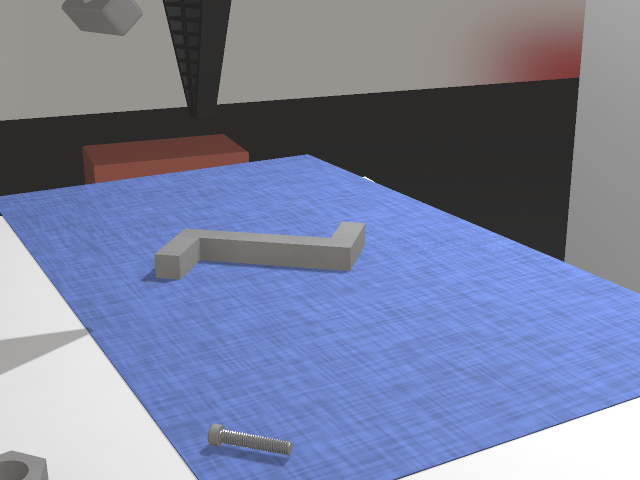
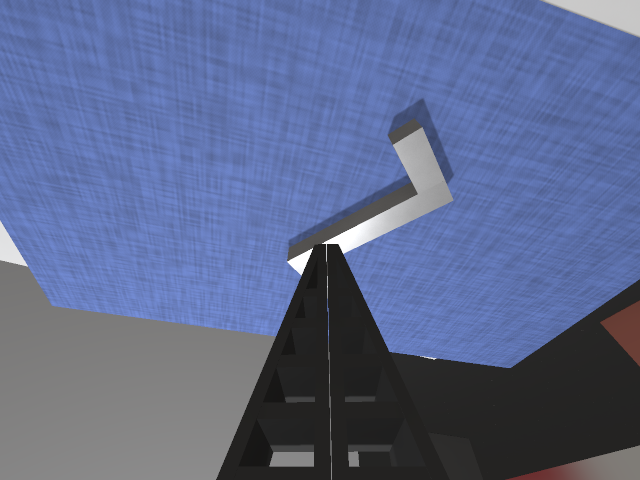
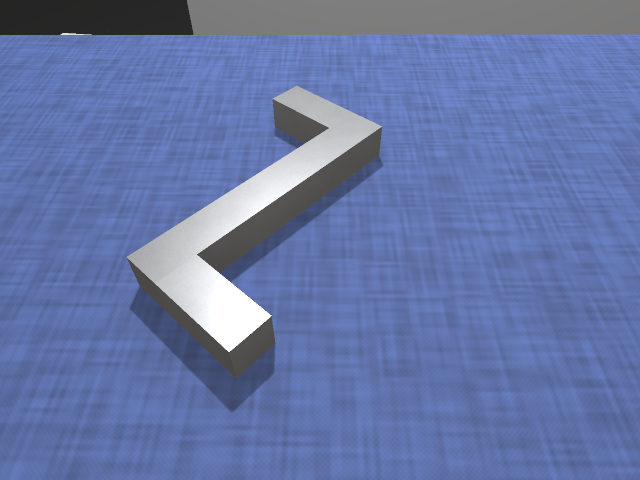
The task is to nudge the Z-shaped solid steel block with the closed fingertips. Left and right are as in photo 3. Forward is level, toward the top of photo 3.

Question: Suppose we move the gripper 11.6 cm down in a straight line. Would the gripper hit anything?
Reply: No
